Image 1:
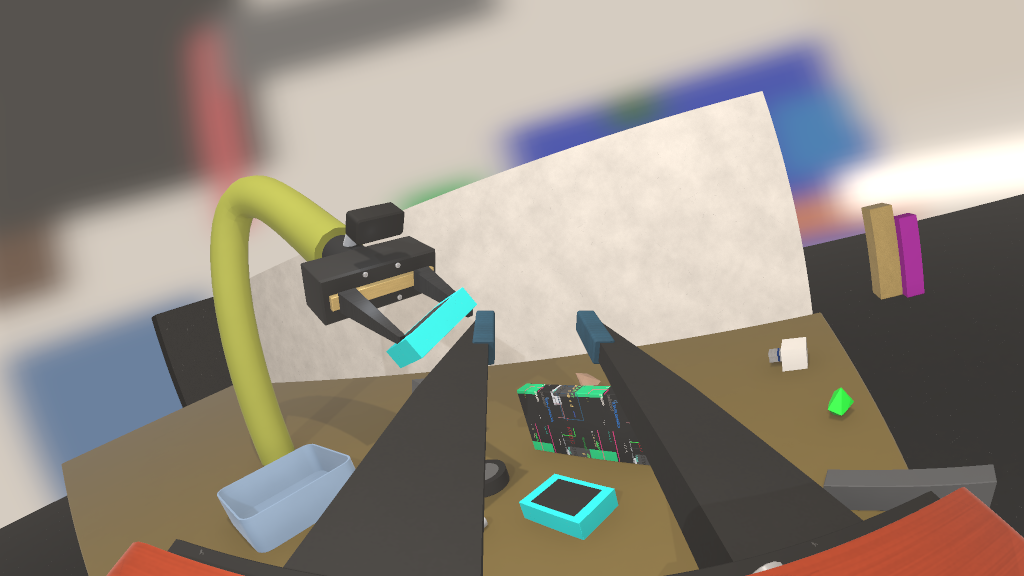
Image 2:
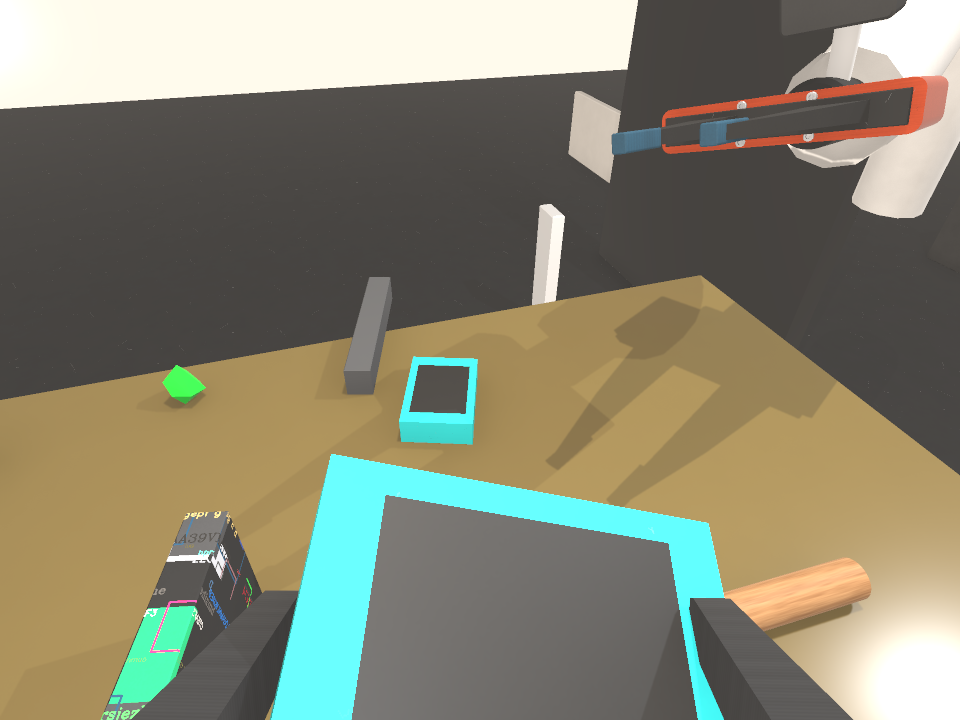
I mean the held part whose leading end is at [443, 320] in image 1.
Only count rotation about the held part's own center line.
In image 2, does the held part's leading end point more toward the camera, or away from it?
away

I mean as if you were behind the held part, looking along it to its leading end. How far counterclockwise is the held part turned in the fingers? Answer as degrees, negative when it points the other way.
-19
